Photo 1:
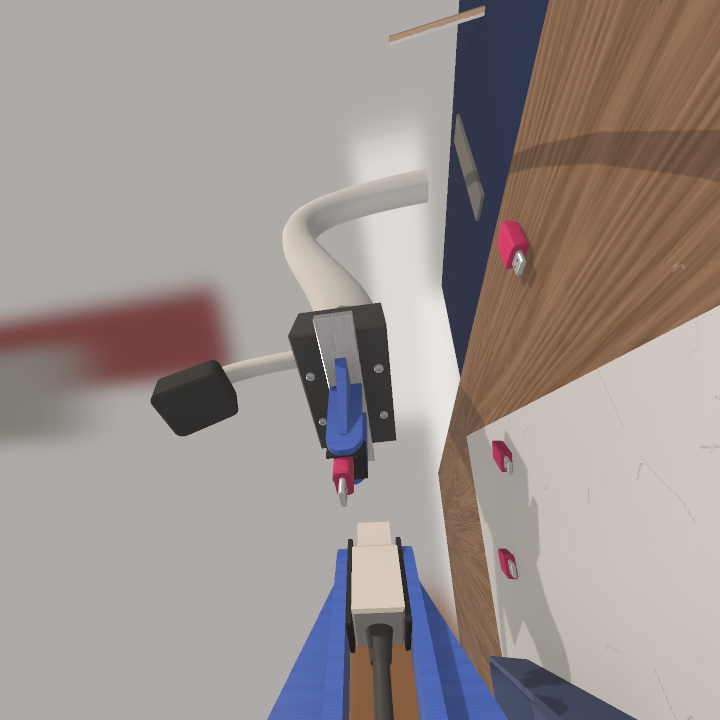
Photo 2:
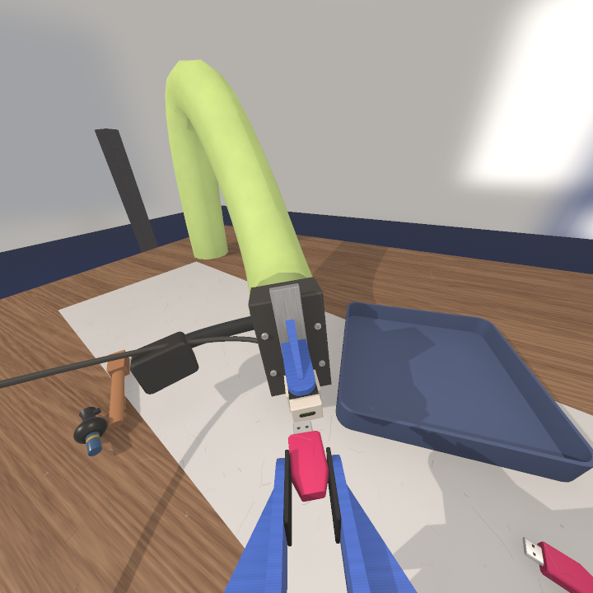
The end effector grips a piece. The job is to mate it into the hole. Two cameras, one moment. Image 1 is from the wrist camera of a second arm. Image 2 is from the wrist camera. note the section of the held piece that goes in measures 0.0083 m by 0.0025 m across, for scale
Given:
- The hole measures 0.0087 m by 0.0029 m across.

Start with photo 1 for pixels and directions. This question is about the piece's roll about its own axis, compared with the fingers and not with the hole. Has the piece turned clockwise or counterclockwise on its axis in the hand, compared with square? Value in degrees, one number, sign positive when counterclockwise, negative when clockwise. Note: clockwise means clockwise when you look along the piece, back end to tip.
0
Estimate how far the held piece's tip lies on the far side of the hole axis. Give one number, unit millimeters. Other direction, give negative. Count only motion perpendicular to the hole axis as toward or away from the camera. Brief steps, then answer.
Photo 1: tip at [342, 500], hole at [374, 536]
Photo 2: tip at [301, 422], hole at [307, 414]
Let g be the gap along the axis, d the offset away from photo 1's camera, and s the offset to the right in photo 1
s ≈ -11.2 mm
In photo 1 it looks 11.9 mm out along the axis: 0.85 g - 0.52 d - 0.03 s = 11.9
In photo 2 it looks -3.2 mm across the axis (right is positive): 1.0 d + 0.04 s = -3.2
Solving: g = 11.9 mm, d = -2.8 mm
So: -2.8
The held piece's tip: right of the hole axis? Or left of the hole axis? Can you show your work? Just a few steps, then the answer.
Tip at [342, 500], hole at [374, 536]
Gap along the axis ≈ 11.9 mm
Pushed straight in, it lands at [340, 531]
Its miss has a component of 33.1 px left
Scale that way ≈ 2.95 px/mm
Offset = 33.1 / 2.95 = 11.2 mm
So: Left
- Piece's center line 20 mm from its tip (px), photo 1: [344, 459]
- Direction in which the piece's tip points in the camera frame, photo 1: [0.02, 0.43, -0.90]
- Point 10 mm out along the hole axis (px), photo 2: [311, 432]
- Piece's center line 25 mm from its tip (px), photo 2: [312, 488]
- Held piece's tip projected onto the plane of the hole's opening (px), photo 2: [298, 400]
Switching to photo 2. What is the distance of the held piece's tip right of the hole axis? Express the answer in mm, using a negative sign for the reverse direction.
-3.3
